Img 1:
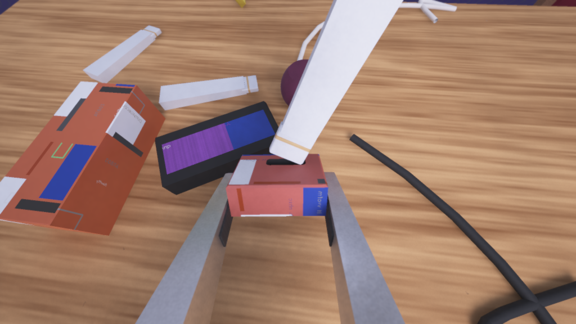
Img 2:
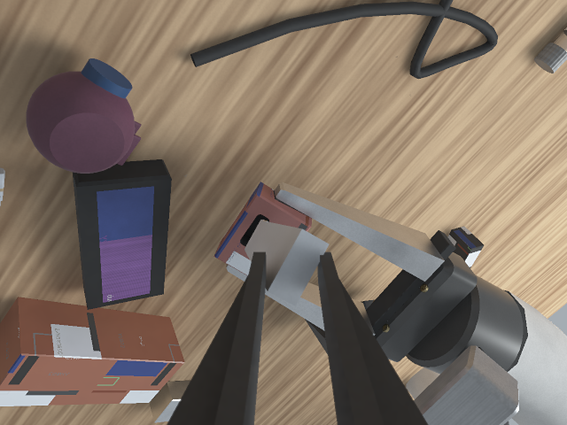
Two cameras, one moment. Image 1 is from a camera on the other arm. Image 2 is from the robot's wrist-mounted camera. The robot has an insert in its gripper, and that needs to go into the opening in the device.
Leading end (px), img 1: [285, 156]
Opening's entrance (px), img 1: [285, 161]
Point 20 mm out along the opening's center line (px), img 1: [284, 122]
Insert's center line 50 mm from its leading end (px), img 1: [341, 48]
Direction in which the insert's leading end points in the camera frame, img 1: [-0.42, 0.78, 0.46]
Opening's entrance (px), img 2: [254, 231]
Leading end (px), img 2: [256, 236]
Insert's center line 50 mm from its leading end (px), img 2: [275, 250]
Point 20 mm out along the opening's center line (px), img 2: [248, 251]
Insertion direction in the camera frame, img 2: [0.06, -0.41, 0.91]
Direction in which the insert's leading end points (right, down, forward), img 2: [-0.21, -0.05, 0.98]
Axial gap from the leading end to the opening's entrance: 3.8 mm
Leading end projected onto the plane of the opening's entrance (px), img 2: [257, 233]
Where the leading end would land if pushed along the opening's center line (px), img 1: [285, 163]
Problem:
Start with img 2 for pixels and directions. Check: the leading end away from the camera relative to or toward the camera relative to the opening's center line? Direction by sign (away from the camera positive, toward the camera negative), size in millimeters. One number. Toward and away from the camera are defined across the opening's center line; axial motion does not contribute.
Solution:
0.5
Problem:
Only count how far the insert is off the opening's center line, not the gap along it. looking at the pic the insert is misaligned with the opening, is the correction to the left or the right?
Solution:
to the left
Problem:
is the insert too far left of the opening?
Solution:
no
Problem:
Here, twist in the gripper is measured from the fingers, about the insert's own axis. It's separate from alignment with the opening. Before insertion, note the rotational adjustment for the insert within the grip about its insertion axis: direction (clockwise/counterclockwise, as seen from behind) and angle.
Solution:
Counterclockwise, 30°
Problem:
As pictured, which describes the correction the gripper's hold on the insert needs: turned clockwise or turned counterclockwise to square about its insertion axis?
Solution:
It needs to be turned counterclockwise.
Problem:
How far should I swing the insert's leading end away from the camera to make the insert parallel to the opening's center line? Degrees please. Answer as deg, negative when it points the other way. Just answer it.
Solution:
-24
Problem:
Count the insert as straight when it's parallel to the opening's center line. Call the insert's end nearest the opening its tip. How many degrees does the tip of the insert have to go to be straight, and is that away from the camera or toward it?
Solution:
24°, toward the camera
